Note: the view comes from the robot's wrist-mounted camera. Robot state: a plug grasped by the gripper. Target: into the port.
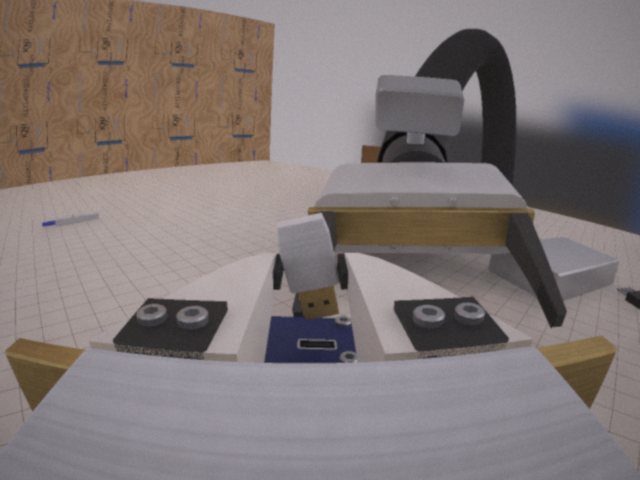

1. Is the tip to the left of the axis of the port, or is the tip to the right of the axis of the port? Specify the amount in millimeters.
right, 1.1 mm
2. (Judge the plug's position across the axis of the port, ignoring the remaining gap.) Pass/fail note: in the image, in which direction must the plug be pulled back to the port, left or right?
Left
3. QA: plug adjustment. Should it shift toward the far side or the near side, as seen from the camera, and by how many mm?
Near side, 5.2 mm
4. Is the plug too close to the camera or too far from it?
Too far
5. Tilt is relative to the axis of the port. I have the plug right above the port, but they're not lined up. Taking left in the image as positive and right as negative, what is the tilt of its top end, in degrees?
14°
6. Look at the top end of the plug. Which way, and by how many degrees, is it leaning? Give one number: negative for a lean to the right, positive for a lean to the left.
+14°
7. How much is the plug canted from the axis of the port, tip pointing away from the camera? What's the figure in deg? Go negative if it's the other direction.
1
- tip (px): (322, 314)
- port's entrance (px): (317, 344)
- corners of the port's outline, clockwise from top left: (299, 340), (334, 340), (335, 348), (299, 347)
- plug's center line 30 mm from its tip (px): (302, 233)
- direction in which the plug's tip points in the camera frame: [0.21, 0.93, 0.29]
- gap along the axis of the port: 9.1 mm
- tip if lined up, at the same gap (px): (318, 321)
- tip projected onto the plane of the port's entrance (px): (320, 336)
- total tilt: 15°
